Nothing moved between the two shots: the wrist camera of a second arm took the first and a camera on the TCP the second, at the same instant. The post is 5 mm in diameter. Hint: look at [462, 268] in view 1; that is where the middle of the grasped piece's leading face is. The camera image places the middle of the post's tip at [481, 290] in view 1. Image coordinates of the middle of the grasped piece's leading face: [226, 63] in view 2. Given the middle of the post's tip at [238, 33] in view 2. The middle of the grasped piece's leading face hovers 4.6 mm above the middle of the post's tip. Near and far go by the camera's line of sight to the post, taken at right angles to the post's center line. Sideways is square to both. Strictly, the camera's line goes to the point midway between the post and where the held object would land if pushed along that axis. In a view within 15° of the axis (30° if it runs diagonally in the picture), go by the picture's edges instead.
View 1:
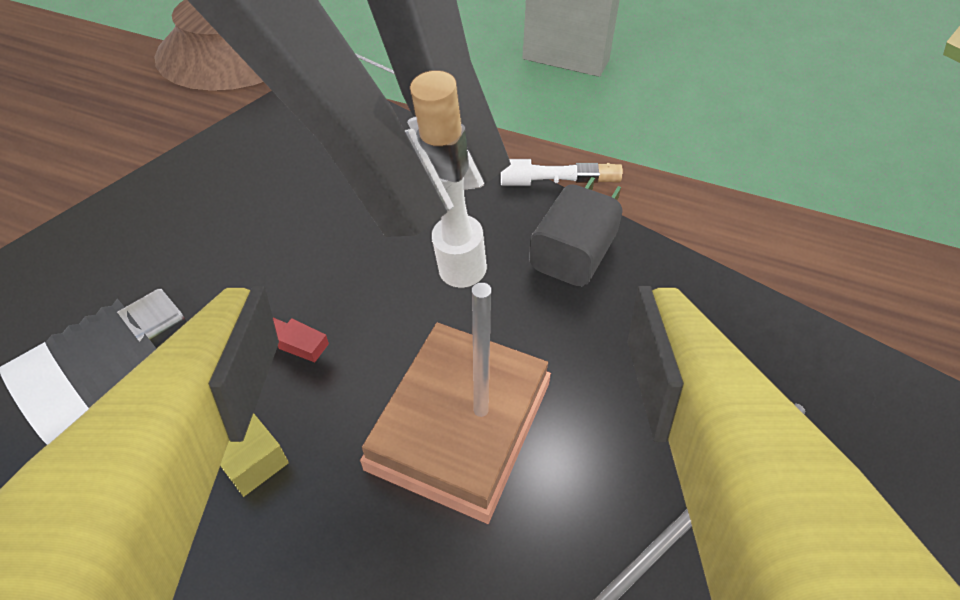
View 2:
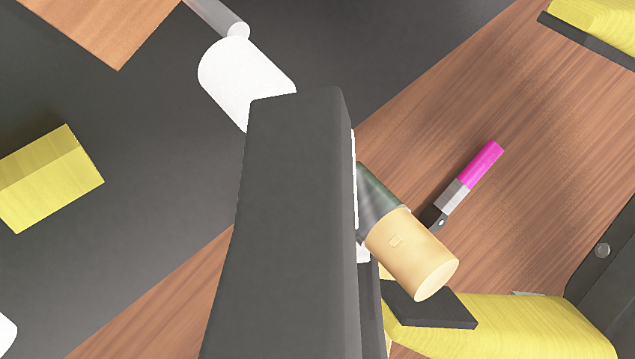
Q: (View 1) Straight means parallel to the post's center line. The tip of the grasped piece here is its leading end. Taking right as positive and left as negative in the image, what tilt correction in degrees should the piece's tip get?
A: -4°
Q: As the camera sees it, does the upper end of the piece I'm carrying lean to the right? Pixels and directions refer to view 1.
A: No
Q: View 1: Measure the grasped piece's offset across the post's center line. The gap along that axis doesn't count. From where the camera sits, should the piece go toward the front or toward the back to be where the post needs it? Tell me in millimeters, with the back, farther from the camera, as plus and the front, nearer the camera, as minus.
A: -3.5 mm
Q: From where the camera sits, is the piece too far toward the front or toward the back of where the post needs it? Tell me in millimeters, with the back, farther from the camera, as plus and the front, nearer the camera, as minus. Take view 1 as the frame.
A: +3.5 mm
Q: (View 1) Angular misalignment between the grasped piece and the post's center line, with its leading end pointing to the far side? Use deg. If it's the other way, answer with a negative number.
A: 5
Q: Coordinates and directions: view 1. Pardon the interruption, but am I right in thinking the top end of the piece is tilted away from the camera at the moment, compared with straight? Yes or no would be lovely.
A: No
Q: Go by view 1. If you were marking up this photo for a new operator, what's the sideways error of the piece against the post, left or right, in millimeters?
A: Left, 4.8 mm
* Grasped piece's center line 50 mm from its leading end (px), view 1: [438, 115]
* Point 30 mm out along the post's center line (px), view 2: [328, 112]
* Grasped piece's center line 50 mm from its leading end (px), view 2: [403, 246]
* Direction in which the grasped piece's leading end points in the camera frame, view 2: [-0.59, -0.63, 0.50]
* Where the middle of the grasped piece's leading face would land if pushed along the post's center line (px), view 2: [214, 53]
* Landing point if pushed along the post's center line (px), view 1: [463, 280]
